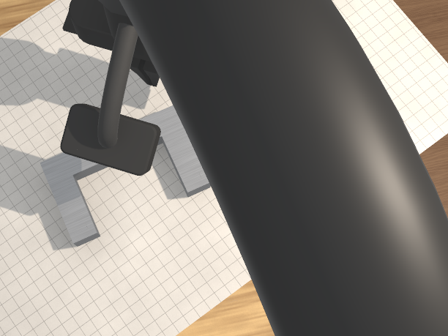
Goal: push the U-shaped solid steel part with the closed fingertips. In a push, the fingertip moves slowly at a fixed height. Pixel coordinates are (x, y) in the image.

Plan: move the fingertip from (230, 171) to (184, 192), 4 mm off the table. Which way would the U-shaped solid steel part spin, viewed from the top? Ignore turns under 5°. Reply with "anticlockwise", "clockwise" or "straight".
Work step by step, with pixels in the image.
In the image, it goes mostly left.
The center of mass is at (121, 165).
The push's line passes below the center of mass.
Pushing left, below the center of mass, turns it clockwise.
Answer: clockwise
